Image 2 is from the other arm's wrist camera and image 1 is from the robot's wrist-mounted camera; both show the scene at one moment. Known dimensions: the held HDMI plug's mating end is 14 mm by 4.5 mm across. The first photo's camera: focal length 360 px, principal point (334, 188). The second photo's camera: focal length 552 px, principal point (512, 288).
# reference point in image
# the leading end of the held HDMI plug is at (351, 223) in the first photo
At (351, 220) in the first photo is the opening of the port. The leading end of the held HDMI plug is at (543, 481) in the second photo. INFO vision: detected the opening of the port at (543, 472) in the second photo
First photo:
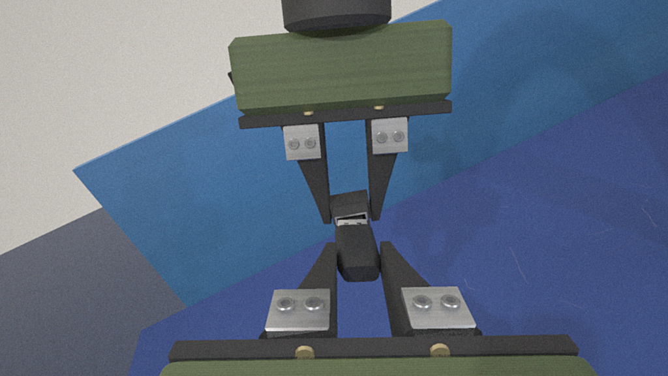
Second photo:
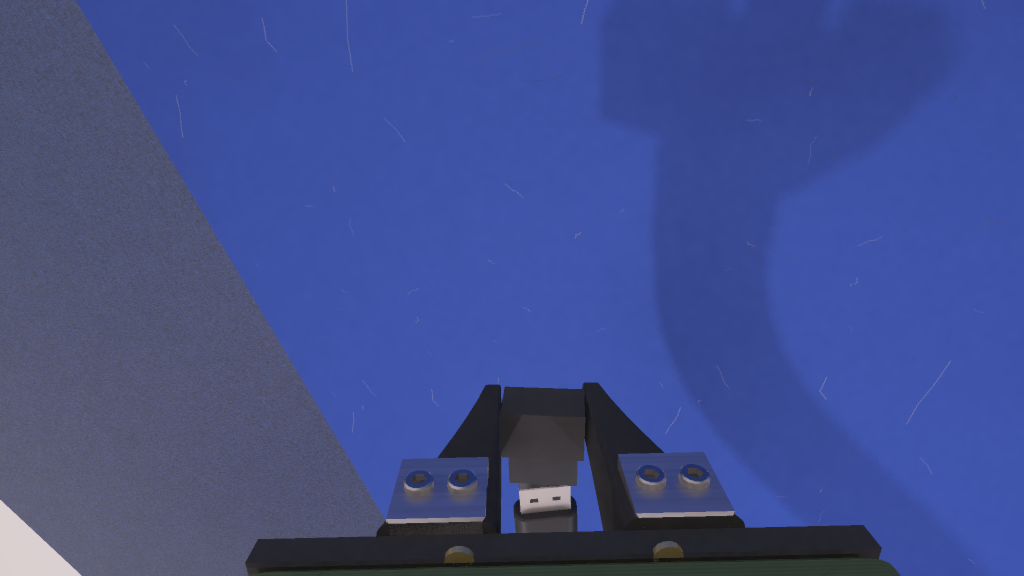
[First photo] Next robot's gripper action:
Tilt the held HDMI plug's tail end 2 deg left, pivoting on its tip. Twist it 9 deg counterclockwise, as seen from its tail end. Then push it straight in.

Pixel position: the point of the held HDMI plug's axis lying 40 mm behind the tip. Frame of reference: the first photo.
(360, 269)

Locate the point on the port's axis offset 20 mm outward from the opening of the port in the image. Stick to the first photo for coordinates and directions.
(353, 240)

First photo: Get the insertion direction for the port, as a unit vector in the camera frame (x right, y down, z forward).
[0.00, -0.37, 0.93]

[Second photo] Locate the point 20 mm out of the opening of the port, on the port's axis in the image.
(544, 525)

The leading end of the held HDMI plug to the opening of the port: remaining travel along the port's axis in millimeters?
3 mm

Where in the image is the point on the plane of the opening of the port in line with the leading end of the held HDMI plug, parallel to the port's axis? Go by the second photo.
(543, 472)

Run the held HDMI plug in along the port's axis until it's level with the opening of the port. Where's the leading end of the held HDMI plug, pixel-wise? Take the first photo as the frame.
(351, 220)

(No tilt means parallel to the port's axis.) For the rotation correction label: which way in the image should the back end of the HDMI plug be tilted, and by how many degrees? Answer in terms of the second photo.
Left, 2°
